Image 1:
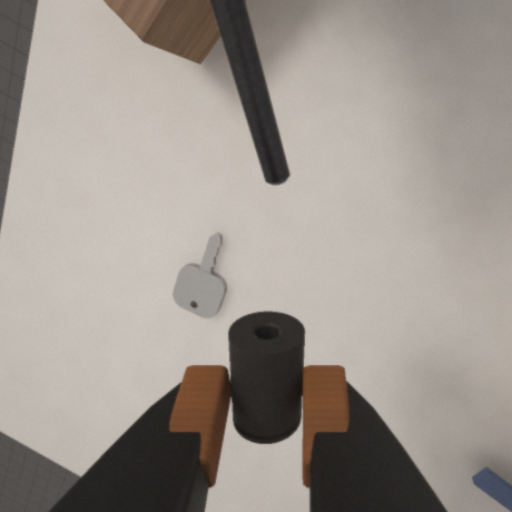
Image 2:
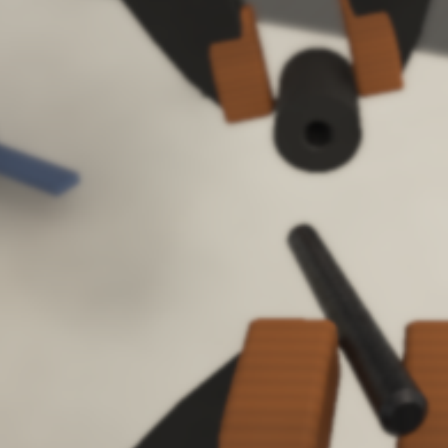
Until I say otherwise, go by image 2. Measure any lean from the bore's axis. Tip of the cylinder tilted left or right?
Left
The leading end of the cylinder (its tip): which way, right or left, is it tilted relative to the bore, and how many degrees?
Left, 11.8°
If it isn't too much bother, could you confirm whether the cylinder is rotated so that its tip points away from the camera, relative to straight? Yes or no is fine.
Yes
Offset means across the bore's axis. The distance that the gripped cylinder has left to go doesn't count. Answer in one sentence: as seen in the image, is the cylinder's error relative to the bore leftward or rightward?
Its error is leftward.
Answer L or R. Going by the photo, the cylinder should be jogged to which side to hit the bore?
R
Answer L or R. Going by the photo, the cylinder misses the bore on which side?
L
